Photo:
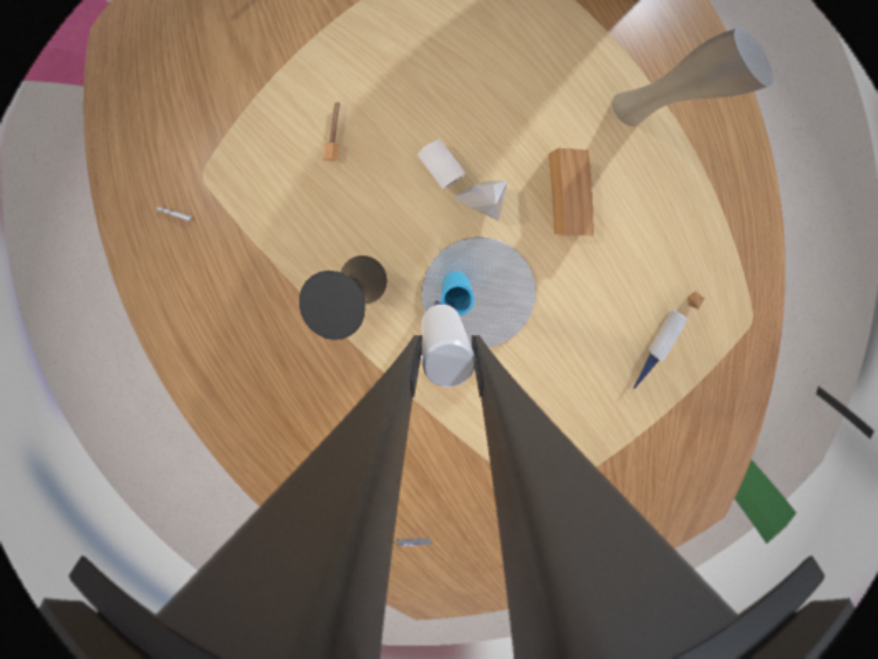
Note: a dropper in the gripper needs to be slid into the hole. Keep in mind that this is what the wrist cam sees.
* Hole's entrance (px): (457, 299)
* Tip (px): (436, 301)
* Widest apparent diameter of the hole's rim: 27 px
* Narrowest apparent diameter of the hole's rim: 26 px
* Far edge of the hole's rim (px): (457, 312)
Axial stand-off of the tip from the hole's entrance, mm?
Hard to tell at this size: probably 0 to 6 mm. A closer look would settle it.
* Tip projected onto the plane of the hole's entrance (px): (436, 301)
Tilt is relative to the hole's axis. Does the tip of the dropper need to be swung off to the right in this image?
Yes.
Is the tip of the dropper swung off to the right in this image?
No.
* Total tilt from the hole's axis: 5°
